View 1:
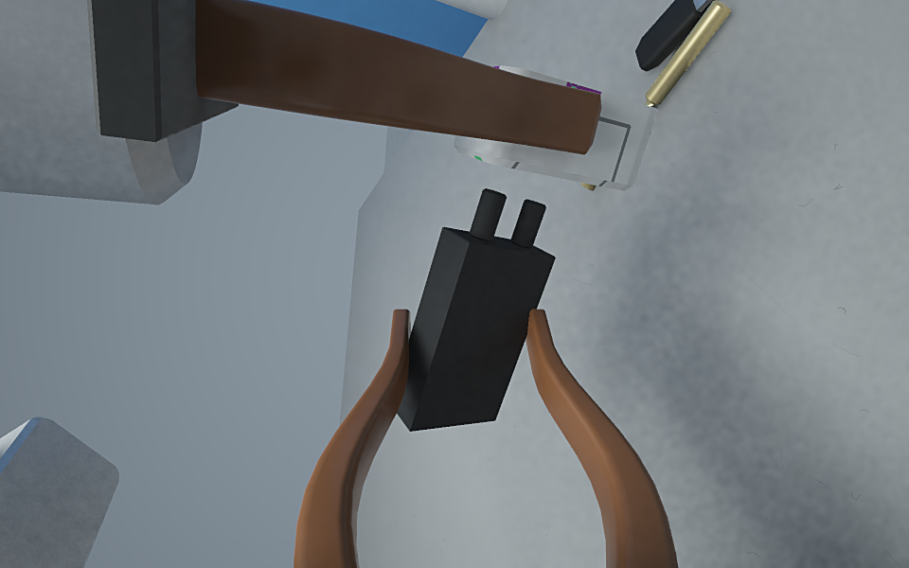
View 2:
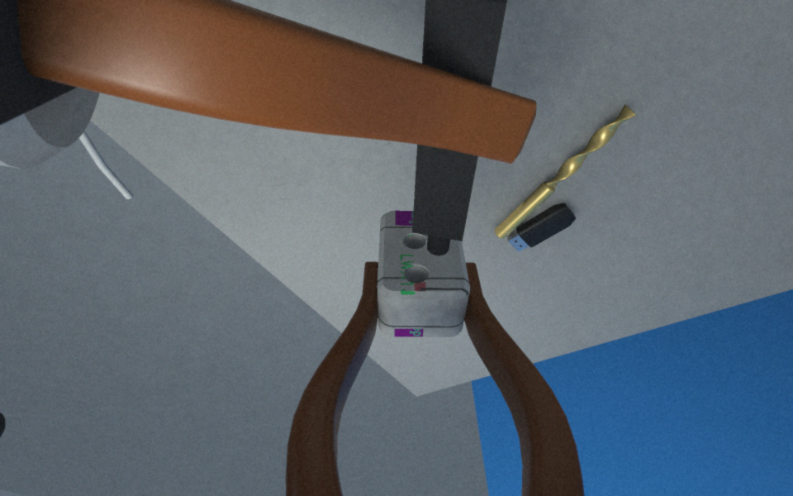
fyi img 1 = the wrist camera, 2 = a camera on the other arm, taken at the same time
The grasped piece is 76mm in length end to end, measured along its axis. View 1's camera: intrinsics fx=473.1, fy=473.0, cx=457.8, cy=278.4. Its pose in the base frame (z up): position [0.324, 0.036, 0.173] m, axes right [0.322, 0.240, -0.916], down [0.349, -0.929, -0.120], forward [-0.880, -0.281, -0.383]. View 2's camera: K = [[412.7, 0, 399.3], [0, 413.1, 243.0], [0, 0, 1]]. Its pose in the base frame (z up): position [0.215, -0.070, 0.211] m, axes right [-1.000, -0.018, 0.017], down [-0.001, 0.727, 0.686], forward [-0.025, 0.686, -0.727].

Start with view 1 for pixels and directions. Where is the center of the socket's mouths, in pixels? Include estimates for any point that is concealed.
[528, 169]
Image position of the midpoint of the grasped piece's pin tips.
[516, 197]
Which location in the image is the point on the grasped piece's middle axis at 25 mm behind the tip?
[490, 274]
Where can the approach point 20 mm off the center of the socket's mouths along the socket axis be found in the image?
[510, 239]
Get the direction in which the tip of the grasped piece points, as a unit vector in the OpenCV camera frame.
[0.29, -0.92, -0.26]
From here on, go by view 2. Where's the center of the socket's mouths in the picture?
[415, 256]
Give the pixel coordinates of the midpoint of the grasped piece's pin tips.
[441, 231]
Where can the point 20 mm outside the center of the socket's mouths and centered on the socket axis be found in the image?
[417, 210]
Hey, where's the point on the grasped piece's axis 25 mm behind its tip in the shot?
[449, 171]
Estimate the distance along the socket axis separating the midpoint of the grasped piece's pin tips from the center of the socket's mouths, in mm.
9.0
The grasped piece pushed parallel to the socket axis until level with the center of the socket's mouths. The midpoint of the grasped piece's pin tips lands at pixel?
[439, 250]
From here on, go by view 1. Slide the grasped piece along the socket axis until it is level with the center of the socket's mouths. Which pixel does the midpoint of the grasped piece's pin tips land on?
[523, 166]
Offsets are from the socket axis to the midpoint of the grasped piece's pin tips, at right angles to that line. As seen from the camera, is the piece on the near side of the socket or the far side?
far
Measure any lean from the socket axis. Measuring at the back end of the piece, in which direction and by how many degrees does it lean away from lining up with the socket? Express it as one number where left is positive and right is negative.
+4°
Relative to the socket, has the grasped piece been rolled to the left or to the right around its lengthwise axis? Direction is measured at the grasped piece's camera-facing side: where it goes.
right
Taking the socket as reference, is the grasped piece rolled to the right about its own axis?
yes
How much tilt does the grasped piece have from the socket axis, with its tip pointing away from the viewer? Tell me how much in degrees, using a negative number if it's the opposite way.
+2
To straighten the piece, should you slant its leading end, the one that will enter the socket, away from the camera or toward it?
toward
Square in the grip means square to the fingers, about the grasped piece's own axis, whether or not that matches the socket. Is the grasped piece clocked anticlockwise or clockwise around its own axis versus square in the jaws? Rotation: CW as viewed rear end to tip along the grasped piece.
clockwise
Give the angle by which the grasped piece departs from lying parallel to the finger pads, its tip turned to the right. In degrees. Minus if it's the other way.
+16
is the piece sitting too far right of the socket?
no
